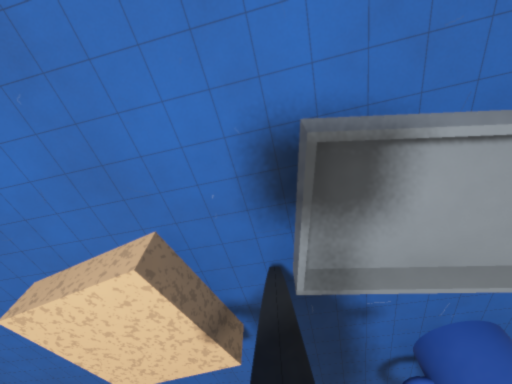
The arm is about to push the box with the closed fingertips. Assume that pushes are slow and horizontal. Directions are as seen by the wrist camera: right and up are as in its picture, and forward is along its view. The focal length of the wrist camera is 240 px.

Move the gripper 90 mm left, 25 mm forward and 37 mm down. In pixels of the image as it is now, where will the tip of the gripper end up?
(150, 308)

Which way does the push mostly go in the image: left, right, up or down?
left

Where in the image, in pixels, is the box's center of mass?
(137, 323)

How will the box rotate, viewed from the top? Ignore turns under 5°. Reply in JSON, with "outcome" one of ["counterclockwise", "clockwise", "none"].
{"outcome": "none"}

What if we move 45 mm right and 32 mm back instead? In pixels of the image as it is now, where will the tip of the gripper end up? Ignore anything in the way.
(369, 289)

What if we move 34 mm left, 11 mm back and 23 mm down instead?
(217, 313)
